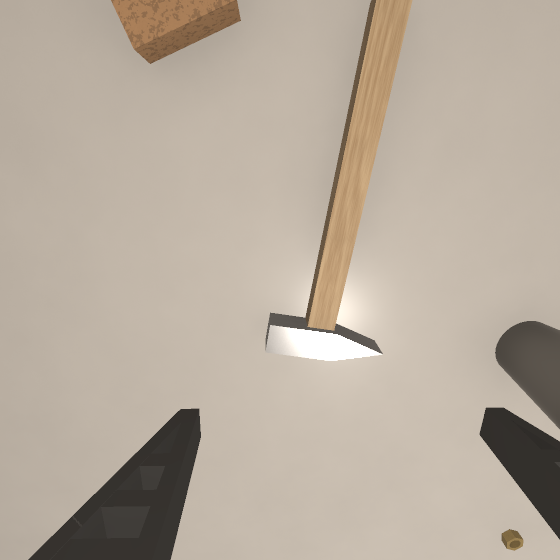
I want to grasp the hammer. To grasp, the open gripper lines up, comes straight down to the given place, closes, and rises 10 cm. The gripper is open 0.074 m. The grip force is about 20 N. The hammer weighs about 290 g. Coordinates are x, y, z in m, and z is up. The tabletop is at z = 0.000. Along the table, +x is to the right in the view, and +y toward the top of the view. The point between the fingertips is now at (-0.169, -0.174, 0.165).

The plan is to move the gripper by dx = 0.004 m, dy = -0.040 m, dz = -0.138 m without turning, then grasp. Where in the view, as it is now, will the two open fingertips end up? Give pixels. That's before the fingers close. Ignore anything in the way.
(249, 328) and (356, 328)

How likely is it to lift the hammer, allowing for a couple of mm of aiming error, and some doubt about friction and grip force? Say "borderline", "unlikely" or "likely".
unlikely
